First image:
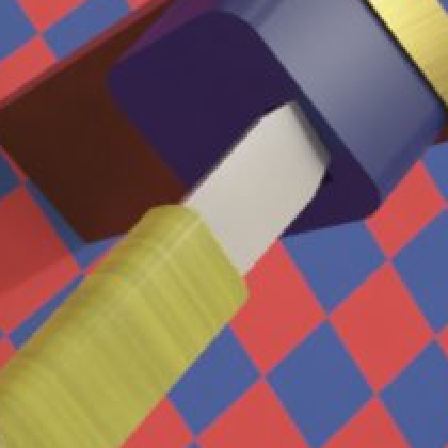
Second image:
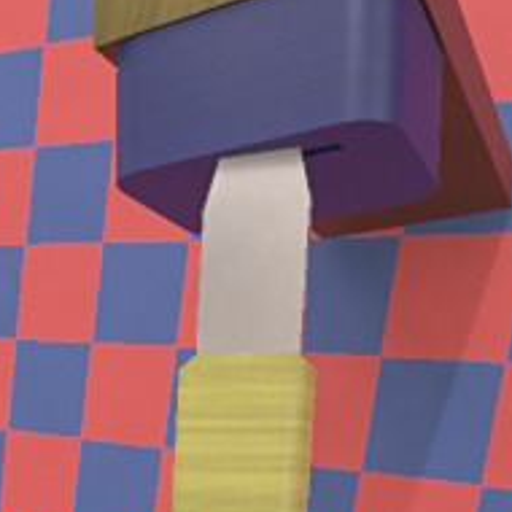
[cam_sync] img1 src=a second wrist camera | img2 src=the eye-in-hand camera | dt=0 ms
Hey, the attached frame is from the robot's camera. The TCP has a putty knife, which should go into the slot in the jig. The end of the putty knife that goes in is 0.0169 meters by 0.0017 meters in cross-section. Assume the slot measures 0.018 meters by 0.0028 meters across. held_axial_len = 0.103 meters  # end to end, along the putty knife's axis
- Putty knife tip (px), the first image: (311, 129)
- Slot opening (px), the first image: (299, 145)
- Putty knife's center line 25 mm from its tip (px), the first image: (226, 222)
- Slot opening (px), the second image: (285, 158)
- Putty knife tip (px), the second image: (259, 153)
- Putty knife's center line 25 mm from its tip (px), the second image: (250, 317)
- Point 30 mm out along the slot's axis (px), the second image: (280, 350)
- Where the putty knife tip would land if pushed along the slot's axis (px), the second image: (259, 151)
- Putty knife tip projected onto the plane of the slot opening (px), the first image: (312, 127)

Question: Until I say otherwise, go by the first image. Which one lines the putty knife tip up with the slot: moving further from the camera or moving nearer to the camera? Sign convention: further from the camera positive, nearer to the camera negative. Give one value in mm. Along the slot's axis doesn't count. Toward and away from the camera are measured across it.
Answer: 5.4

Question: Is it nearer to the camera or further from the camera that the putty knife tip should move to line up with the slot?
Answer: Further

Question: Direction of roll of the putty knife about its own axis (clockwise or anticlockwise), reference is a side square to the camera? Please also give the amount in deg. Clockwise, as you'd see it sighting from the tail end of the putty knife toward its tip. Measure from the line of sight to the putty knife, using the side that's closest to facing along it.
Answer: 28.2° clockwise

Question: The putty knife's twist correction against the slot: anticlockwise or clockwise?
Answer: The twist correction is anticlockwise.

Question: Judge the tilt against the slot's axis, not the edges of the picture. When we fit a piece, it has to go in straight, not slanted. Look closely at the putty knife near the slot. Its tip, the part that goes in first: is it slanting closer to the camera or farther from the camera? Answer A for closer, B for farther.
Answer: B

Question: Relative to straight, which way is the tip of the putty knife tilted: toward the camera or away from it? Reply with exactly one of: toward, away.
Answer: away

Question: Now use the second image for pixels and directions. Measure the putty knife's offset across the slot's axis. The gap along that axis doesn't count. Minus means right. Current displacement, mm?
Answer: 4.0 mm

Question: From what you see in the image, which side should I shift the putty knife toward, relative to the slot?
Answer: The right

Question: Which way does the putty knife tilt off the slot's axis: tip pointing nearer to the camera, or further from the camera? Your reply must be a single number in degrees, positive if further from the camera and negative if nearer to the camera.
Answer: 1.1

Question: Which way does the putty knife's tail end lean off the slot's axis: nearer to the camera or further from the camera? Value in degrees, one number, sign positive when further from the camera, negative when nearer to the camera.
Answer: -1.1
